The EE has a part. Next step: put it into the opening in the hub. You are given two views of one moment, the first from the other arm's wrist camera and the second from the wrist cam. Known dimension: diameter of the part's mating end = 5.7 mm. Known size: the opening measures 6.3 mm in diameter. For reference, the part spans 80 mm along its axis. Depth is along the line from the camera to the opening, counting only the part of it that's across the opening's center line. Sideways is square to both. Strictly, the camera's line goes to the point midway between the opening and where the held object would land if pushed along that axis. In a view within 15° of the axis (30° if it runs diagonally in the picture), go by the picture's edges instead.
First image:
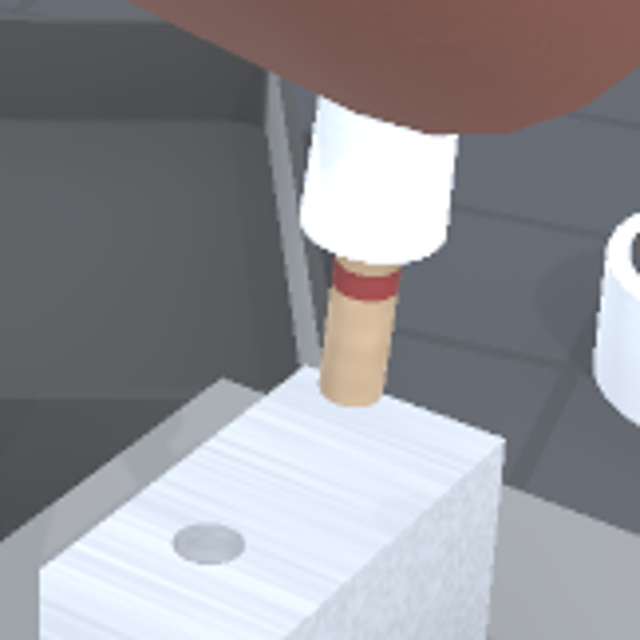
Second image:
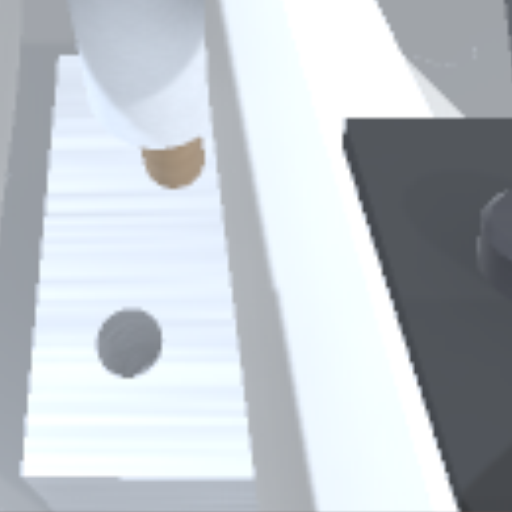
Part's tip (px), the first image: (350, 390)
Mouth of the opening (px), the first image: (208, 543)
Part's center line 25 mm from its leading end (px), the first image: (384, 140)
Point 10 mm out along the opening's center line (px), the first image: (212, 446)
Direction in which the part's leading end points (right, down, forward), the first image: [-0.11, 0.84, 0.53]
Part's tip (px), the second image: (174, 160)
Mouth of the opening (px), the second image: (129, 342)
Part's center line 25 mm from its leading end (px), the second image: (149, 35)
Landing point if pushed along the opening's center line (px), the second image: (192, 207)
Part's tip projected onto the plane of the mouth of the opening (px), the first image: (343, 498)
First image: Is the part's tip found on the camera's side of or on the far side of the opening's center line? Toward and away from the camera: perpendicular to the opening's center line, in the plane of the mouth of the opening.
Far side
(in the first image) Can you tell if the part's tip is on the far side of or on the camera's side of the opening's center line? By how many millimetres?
Far side, 8.1 mm
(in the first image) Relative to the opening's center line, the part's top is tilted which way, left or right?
Right
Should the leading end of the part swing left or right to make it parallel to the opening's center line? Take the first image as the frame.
Right
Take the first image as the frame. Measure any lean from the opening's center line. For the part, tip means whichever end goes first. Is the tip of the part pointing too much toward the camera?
No
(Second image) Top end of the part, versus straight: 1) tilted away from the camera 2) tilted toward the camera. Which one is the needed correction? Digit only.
1
